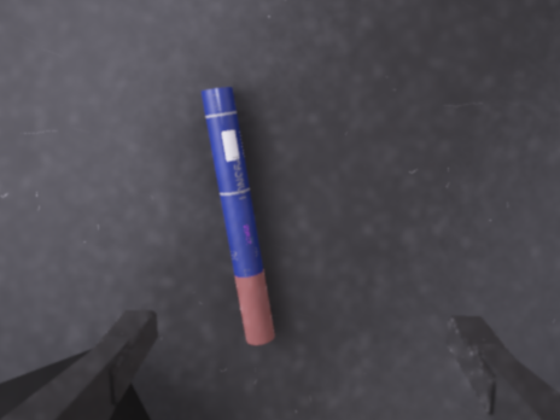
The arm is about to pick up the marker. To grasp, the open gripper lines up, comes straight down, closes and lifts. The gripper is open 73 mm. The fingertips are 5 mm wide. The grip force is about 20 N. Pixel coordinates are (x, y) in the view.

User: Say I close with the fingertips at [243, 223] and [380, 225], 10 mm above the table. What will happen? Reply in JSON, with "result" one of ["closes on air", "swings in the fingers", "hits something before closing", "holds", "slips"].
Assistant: {"result": "hits something before closing"}
